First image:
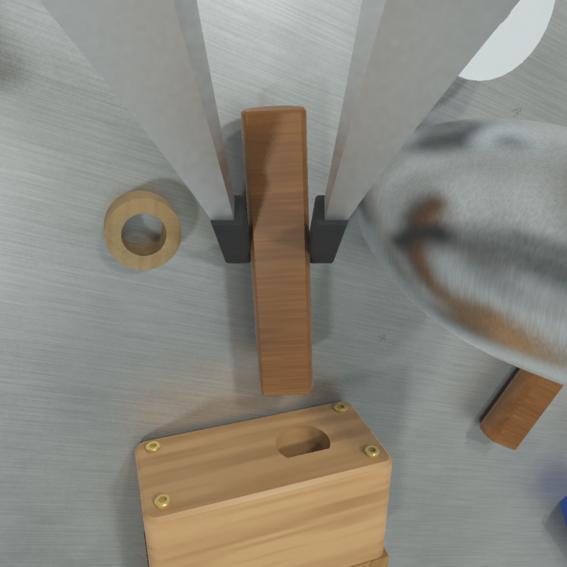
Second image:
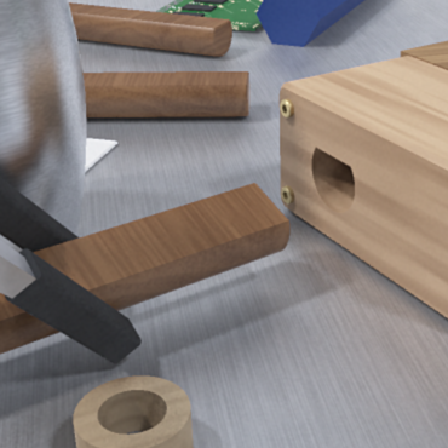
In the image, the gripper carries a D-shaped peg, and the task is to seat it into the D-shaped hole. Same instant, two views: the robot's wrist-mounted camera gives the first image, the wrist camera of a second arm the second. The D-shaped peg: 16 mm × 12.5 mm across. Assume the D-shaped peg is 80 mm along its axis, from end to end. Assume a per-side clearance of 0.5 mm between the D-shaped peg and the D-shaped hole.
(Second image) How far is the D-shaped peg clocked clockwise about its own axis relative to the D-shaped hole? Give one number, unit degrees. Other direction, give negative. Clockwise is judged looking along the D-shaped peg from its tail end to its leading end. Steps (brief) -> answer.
Across its leading end, its midline runs from (251, 194) to (289, 238)
Matched to the D-shaped hole, that would run from (251, 203) to (290, 229)
So it's rolled about 18° clockwise
=> 18
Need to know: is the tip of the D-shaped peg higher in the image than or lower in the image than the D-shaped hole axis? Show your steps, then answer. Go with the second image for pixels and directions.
Leading end at (270, 216), D-shaped hole at (332, 176)
Gap along the axis ≈ 19.9 mm
Pushed straight in, it lands at (344, 193)
Its miss has a component of 19.5 px down in the image
Scale that way ≈ 4.39 px/mm
Offset = 19.5 / 4.39 = 4.4 mm
=> Lower
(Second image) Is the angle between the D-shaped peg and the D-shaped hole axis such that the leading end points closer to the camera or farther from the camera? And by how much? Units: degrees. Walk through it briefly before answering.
If it were straight, the D-shaped peg would be seen about 62° from end-on
It's seen about 61° from end-on
Its tail end leans 62 - 61 = 1° closer to the camera, so its leading end points farther from the camera
=> 1° farther
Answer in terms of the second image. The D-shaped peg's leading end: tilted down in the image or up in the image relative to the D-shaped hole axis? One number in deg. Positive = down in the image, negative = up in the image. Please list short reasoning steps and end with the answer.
Leading end at (270, 216)
50 mm back along its center line: (51, 290)
If it were straight, that would be at (46, 282)
The difference has a component of 8.6 px down in the image
At about 5.28 px/mm, that's 8.6 / 5.28 = 1.6 mm
Its tail end leans asin(1.6 / 50) = 2° that way, so its leading end points up in the image
=> -2
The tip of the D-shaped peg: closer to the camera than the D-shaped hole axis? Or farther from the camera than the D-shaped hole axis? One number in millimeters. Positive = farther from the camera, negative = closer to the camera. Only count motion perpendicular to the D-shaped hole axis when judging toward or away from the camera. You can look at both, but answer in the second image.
-2.9
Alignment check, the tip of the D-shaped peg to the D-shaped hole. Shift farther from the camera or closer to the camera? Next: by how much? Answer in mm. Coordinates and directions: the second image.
2.9 mm farther
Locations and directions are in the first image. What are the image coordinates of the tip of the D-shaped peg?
(286, 386)
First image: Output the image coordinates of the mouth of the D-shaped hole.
(302, 442)
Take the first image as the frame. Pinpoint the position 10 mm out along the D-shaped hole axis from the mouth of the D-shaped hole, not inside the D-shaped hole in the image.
(303, 415)
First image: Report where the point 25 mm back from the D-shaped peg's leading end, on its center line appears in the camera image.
(282, 311)
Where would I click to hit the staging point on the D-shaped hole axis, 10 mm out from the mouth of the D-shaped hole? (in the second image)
(296, 187)
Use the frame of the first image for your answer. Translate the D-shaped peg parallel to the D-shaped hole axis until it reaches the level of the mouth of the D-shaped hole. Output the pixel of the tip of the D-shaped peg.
(285, 440)
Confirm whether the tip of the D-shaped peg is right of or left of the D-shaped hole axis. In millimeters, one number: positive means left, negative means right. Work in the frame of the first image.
5.3
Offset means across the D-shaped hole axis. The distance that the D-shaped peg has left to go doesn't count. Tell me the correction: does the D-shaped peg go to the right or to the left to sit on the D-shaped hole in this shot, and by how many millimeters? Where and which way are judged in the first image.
To the right, 5.3 millimeters
